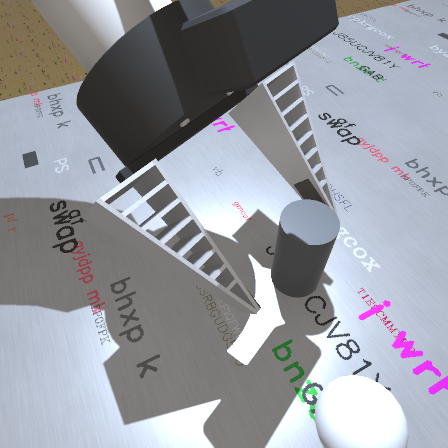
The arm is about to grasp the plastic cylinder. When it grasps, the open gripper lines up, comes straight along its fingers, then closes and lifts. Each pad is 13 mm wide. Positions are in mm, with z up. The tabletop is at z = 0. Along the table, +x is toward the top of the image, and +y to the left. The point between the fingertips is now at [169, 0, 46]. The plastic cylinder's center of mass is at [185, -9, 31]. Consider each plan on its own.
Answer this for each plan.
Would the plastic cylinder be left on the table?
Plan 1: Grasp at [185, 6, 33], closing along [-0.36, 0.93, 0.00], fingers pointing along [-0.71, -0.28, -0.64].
No
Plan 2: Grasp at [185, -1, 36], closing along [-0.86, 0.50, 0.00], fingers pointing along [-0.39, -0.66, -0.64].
No
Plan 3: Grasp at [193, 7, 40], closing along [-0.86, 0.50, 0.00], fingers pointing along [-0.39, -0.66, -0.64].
Yes
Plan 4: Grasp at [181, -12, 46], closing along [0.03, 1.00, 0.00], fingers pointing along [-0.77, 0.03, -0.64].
No
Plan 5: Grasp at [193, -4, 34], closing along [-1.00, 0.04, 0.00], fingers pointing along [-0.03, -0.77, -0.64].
No
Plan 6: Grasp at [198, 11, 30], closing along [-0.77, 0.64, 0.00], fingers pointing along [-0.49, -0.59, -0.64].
Yes
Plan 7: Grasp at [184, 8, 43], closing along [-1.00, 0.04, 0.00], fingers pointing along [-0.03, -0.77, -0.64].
Yes
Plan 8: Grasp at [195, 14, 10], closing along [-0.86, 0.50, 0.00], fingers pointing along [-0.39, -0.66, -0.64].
Yes
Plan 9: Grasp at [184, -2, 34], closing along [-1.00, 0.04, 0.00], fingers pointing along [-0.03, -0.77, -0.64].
No
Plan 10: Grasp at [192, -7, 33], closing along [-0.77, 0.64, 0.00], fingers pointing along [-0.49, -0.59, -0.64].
No
